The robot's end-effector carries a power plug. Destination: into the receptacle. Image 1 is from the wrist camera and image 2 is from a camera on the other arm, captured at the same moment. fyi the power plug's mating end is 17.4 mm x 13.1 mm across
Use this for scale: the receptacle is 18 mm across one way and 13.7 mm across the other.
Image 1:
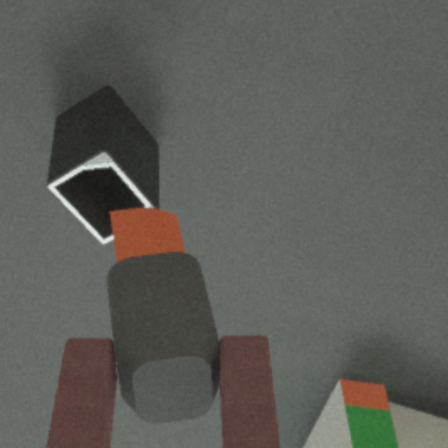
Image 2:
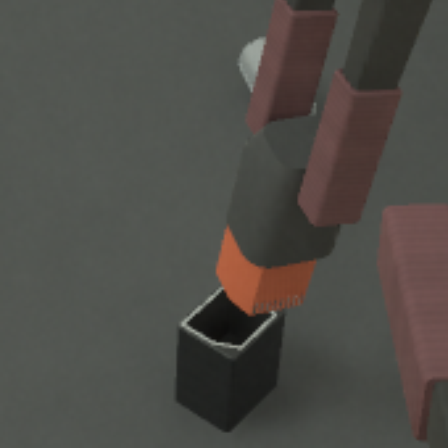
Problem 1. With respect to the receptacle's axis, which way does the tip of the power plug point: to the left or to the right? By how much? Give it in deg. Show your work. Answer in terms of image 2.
Tip at [263, 287]
30 mm back along its center line: [292, 190]
If it were straight, that would be at [274, 181]
The difference has a component of 17.9 px to the right
At about 5.05 px/mm, that's 17.9 / 5.05 = 3.5 mm
Its back end leans asin(3.5 / 30) = 7° that way, so its tip points to the left
So: 7° left
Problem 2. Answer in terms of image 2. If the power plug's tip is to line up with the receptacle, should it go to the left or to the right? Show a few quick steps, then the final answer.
Tip at [263, 287], receptacle at [232, 316]
Gap along the axis ≈ 17.8 mm
Pushed straight in, it lands at [257, 343]
Its miss has a component of 27.9 px to the right
Scale that way ≈ 4.42 px/mm
Offset = 27.9 / 4.42 = 6.3 mm
So: Left
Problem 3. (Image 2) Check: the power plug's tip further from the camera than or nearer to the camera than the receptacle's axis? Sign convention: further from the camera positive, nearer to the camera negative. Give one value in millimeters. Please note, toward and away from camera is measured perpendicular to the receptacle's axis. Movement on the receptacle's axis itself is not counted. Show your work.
Image 2: tip at [263, 287], receptacle at [232, 316]
Image 1: tip at [146, 242], receptacle at [103, 200]
Let g be the gap along the axis, d the offset away from image 2's camera, and s the offset to the right in image 2
s ≈ 6.3 mm
In image 2 it looks 6.7 mm out along the axis: 0.69 g + 0.72 d - 0.01 s = 6.7
In image 1 it looks 9.2 mm across the axis (right is positive): -0.96 d + 0.3 s = 9.2
Solving: g = 17.7 mm, d = -7.6 mm
So: -7.6
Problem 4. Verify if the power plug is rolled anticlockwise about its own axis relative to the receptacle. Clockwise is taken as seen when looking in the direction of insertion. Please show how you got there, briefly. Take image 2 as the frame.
Across its tip, its midline runs from [226, 295] to [300, 280]
Matched to the receptacle, that would run from [239, 309] to [287, 266]
So it's rolled about 31° clockwise
So: No
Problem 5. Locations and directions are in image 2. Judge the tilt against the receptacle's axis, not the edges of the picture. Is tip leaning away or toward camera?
away
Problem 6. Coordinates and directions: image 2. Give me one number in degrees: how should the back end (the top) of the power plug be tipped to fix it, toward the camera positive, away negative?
-4°
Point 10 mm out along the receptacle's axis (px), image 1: [102, 229]
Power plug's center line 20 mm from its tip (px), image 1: [157, 304]
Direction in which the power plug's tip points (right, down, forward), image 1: [-0.15, -0.67, 0.73]
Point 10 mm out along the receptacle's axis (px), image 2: [235, 285]
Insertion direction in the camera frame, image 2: [-0.03, 0.73, 0.68]
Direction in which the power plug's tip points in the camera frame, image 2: [-0.14, 0.67, 0.73]
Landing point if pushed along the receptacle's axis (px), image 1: [146, 189]
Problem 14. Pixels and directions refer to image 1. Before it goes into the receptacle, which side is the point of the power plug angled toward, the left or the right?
It's angled toward the left.
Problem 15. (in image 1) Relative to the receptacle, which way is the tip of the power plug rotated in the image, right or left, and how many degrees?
Left, 6 degrees
